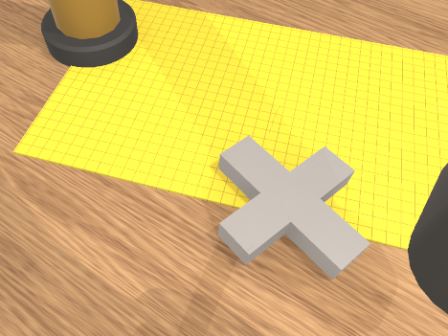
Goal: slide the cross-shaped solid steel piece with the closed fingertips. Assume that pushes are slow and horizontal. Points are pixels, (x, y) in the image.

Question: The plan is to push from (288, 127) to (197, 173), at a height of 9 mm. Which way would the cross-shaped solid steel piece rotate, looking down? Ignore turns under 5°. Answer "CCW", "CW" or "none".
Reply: CCW
